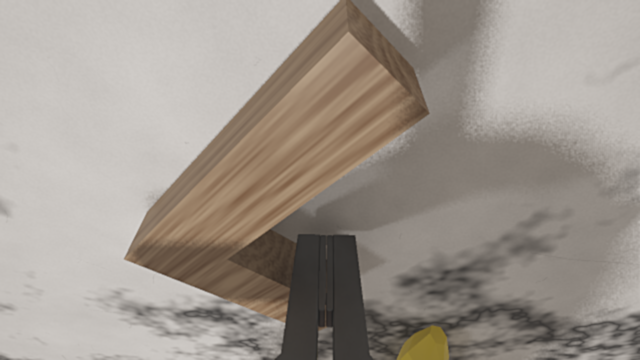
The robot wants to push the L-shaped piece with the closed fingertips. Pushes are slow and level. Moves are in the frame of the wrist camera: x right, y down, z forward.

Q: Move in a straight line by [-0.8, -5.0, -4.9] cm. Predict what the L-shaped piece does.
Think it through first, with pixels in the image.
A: The push goes from [326, 245] to [297, 70].
In the image, it goes mostly up.
The center of mass is at [262, 222].
The push's line passes right of the center of mass.
Pushing up, right of the center of mass, turns it counterclockwise.
Answer: It slides, and turns counterclockwise by about 25° (seen from above).
